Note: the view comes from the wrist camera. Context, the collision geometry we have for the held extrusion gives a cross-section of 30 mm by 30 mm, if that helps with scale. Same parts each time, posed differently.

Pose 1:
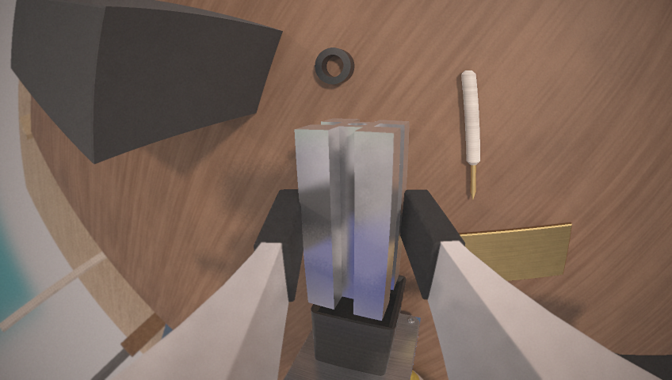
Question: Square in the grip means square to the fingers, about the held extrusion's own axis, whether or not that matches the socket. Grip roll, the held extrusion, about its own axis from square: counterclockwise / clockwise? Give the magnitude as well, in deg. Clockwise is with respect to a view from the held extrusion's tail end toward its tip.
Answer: 22 degrees clockwise
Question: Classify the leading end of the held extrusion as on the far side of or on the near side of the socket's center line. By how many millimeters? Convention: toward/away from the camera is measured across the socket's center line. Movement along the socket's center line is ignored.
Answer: 9.9 mm to the near side
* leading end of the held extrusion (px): (356, 288)
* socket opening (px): (361, 293)
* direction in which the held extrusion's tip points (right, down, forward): [0.03, 0.94, 0.35]

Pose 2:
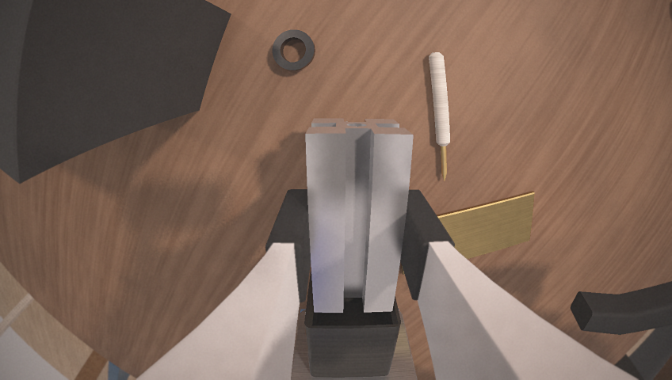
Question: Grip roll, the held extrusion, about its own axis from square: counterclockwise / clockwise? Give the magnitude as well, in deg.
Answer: 0 degrees
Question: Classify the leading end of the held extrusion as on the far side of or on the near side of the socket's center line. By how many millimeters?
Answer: 0.0 mm
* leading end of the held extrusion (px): (351, 287)
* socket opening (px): (351, 295)
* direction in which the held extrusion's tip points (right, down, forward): [0.00, 0.92, 0.38]

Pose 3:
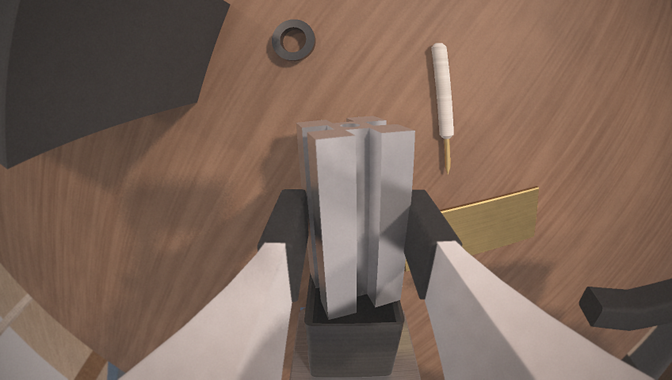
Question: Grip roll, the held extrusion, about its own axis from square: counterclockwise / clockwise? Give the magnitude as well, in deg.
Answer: 17 degrees counterclockwise
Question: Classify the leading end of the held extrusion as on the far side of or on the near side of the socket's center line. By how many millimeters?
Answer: 3.0 mm to the far side
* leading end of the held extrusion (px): (352, 286)
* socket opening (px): (353, 292)
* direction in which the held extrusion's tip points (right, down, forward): [0.04, 0.92, 0.40]

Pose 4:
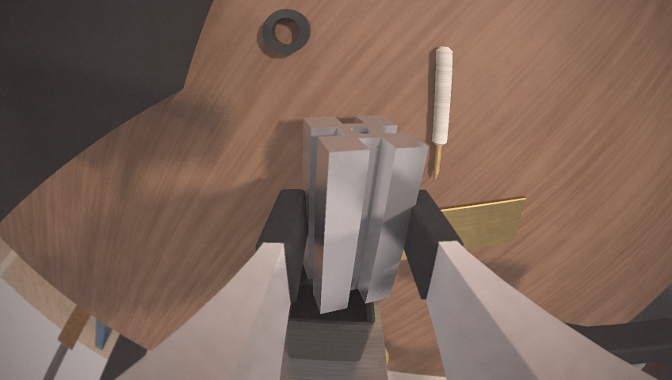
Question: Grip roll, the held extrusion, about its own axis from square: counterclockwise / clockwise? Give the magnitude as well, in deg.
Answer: 18 degrees counterclockwise
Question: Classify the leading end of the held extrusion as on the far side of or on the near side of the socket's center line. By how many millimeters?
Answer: 1.8 mm to the far side
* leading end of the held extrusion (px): (344, 279)
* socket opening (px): (330, 287)
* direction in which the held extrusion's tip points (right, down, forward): [-0.06, 0.85, 0.52]

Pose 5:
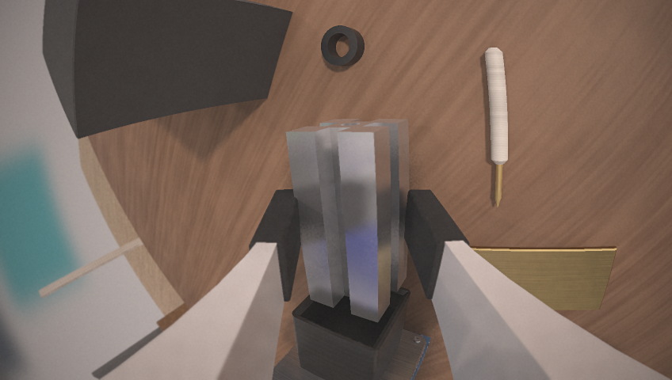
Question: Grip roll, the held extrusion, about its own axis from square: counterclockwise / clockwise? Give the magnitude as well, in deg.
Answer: 31 degrees clockwise
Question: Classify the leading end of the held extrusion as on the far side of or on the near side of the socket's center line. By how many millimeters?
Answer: 5.4 mm to the far side
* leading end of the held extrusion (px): (360, 288)
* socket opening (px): (354, 303)
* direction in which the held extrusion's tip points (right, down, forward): [0.08, 0.94, 0.34]

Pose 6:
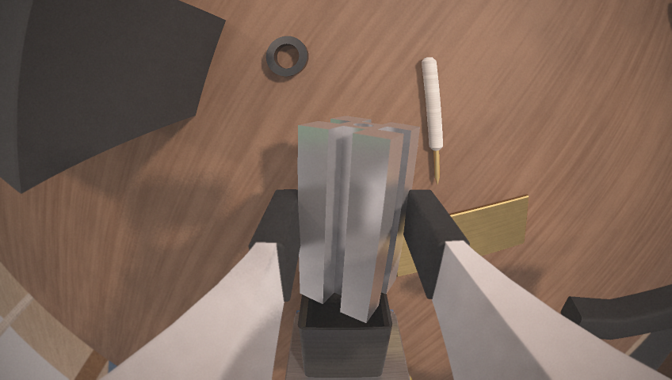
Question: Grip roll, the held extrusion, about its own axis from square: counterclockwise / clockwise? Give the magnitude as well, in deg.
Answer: 31 degrees clockwise
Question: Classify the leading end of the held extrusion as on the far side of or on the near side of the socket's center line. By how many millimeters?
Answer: 1.1 mm to the near side
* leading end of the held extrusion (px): (350, 287)
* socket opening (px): (344, 297)
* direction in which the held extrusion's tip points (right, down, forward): [-0.04, 0.92, 0.38]
